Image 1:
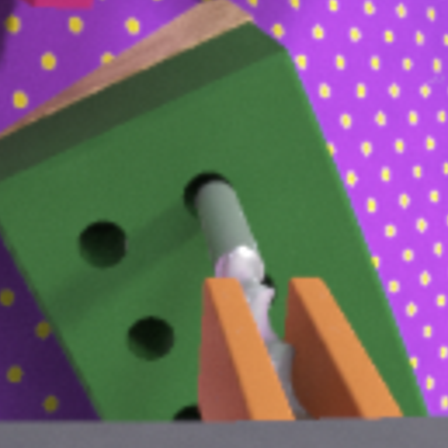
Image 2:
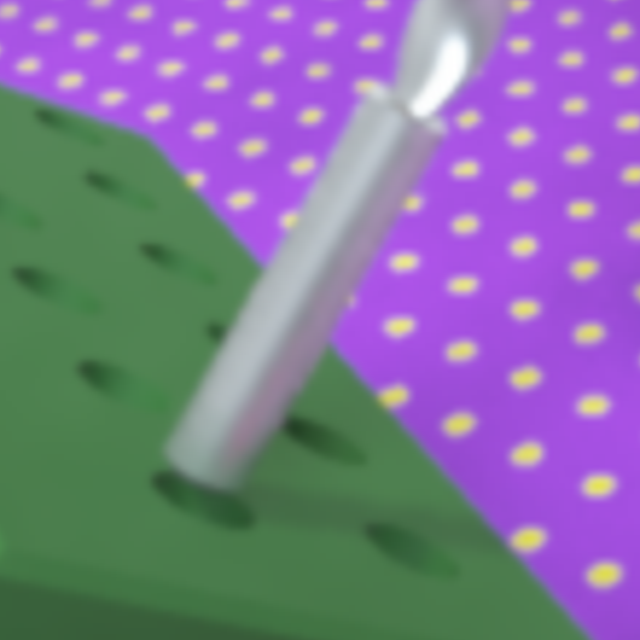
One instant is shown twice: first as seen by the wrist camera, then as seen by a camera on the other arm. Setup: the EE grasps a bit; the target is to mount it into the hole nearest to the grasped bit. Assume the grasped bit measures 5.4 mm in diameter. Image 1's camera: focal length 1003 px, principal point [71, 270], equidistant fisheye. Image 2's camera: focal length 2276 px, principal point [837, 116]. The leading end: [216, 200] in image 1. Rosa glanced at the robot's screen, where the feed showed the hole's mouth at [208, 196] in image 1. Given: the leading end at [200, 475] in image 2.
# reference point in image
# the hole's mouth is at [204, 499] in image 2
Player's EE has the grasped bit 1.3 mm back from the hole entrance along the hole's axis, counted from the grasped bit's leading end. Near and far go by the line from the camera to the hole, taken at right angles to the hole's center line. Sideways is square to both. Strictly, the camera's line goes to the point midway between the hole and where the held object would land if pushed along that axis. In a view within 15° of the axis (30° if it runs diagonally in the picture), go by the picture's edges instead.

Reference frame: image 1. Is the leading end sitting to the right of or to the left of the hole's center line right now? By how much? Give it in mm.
0.7 mm right
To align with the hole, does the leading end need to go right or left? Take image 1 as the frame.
left
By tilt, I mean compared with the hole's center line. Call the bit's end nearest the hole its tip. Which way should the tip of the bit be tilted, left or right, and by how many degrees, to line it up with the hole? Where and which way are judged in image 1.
Left, 1.9 degrees
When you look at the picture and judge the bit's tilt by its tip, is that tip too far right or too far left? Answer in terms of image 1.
The tip is too far right.
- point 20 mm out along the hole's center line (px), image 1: [230, 247]
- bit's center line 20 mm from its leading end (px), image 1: [233, 253]
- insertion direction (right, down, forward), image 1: [0.00, -0.36, 0.93]
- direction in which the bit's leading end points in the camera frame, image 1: [0.04, -0.36, 0.93]
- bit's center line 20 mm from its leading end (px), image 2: [361, 191]
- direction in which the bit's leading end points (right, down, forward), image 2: [-0.50, 0.86, 0.06]
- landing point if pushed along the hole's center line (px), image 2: [191, 493]
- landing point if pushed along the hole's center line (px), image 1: [214, 197]
